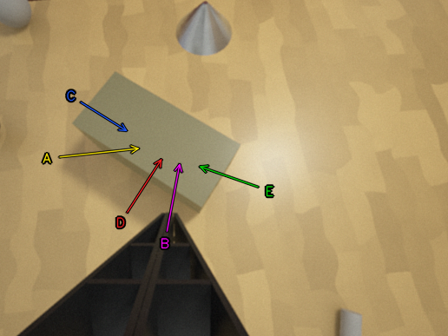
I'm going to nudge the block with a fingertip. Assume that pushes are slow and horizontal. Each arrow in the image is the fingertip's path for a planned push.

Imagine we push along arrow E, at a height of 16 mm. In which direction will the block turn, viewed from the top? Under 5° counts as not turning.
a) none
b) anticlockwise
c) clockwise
a
